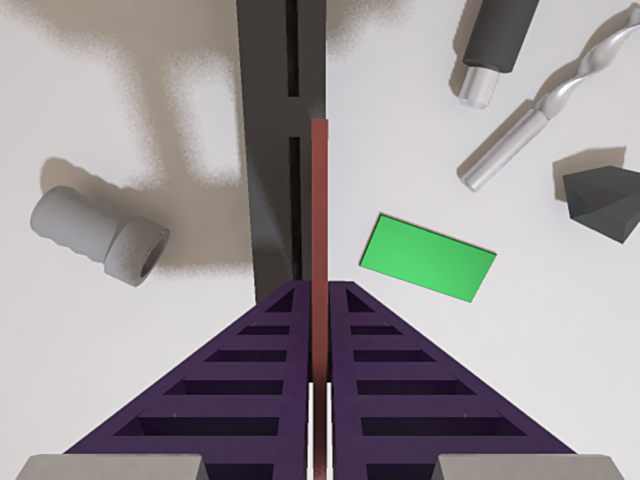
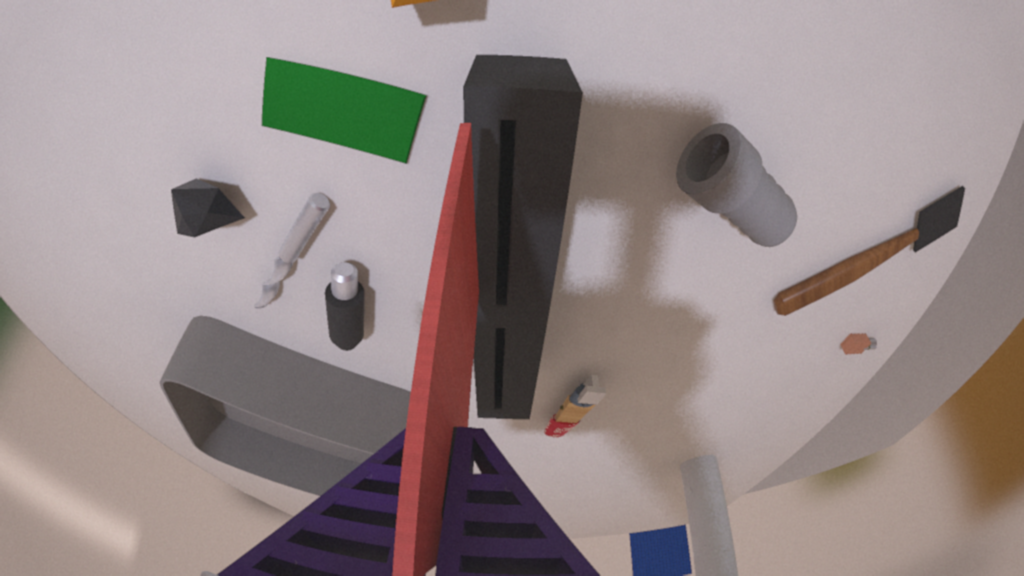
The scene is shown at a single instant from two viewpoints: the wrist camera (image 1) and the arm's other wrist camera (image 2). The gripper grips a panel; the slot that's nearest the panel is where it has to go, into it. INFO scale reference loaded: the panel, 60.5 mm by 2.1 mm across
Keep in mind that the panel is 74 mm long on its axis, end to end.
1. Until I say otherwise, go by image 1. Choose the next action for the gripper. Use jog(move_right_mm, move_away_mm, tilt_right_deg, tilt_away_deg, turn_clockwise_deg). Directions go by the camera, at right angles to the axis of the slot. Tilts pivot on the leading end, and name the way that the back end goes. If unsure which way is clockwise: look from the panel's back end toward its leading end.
jog(-8.8, -4.3, 1, 11, 0)
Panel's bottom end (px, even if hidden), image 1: (320, 251)
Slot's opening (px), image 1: (296, 230)
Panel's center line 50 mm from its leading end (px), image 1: (320, 293)
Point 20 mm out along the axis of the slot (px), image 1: (291, 251)
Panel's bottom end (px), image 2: (471, 225)
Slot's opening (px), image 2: (503, 229)
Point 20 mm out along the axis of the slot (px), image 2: (501, 282)
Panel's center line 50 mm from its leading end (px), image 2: (449, 430)
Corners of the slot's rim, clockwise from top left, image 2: (500, 120), (516, 121), (506, 306), (495, 305)
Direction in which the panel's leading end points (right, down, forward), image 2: [0.03, -0.84, 0.55]
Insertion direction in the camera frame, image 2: [0.01, -0.72, 0.69]
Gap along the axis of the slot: 6 mm
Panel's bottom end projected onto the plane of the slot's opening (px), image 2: (473, 211)
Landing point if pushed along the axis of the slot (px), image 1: (320, 245)
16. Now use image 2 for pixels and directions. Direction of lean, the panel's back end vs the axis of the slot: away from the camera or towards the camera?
Away
